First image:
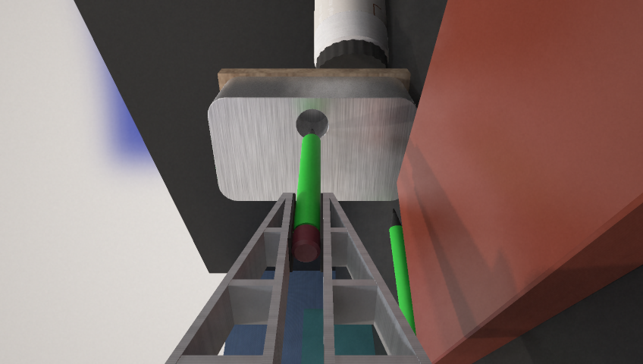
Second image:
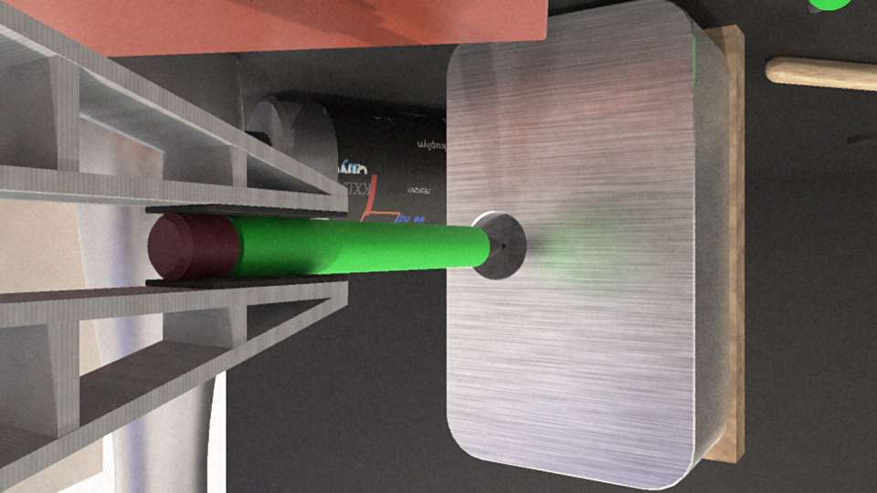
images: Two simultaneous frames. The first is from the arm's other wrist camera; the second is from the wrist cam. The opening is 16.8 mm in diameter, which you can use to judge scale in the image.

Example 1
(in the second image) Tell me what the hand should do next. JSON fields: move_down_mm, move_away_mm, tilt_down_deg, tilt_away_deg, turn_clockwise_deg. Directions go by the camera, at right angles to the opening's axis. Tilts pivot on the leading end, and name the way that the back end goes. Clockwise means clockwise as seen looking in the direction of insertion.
{"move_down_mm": -0.3, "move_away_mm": 2.6, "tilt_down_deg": 0, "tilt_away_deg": 0, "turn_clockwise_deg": 0}
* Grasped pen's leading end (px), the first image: [312, 129]
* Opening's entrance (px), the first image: [312, 124]
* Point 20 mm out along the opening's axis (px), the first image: [311, 140]
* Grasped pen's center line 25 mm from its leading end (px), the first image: [311, 150]
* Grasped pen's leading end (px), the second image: [504, 246]
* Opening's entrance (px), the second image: [495, 245]
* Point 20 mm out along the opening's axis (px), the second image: [453, 245]
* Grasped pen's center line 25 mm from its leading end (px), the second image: [451, 246]
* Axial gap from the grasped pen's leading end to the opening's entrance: 0.2 mm
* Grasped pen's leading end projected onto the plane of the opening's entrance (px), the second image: [504, 246]
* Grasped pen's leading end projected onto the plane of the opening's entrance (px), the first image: [312, 129]
